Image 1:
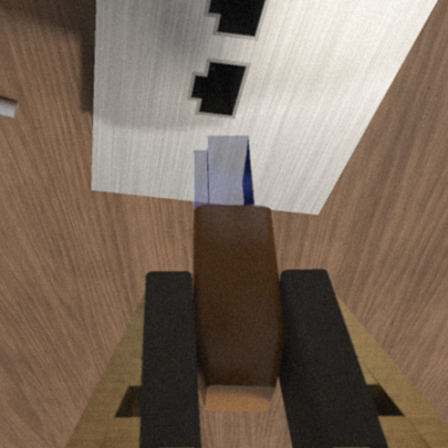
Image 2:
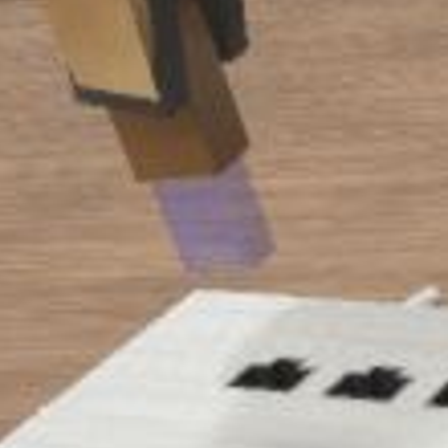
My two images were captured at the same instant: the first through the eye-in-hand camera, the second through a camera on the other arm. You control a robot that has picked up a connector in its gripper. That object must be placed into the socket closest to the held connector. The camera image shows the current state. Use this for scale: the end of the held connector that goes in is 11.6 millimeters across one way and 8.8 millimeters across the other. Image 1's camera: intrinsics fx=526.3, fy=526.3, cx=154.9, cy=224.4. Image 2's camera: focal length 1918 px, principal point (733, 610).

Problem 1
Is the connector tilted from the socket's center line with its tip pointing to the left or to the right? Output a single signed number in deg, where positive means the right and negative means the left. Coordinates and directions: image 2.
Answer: 3

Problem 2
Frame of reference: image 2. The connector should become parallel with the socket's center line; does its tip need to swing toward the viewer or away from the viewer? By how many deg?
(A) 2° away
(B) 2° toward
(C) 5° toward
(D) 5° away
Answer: A

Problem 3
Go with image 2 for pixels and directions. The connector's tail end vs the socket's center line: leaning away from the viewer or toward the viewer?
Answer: away

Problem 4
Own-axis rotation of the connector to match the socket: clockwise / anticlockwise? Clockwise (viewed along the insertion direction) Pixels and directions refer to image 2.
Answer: clockwise

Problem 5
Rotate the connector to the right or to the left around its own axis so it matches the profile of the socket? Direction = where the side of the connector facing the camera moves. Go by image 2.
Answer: left

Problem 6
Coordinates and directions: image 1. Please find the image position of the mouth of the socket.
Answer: (221, 89)

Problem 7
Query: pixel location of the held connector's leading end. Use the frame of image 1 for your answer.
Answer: (225, 159)

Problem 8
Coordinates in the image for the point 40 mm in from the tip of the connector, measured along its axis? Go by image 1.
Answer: (237, 391)

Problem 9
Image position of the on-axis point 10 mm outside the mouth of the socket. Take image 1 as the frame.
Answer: (223, 123)

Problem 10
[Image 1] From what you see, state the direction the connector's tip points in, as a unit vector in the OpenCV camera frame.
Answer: [0.04, -0.81, 0.59]

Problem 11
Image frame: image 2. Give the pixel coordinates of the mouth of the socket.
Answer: (270, 377)

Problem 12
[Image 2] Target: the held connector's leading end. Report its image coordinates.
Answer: (232, 262)

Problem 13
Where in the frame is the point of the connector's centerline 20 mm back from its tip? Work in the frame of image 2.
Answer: (182, 132)

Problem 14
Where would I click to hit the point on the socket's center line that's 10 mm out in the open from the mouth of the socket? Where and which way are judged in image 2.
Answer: (250, 319)

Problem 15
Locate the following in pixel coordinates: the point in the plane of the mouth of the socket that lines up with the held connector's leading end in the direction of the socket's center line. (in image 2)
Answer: (270, 377)

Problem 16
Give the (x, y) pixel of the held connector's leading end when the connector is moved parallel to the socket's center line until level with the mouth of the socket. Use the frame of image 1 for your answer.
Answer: (221, 89)

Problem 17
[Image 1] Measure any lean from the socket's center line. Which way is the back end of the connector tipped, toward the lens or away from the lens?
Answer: Away from the lens
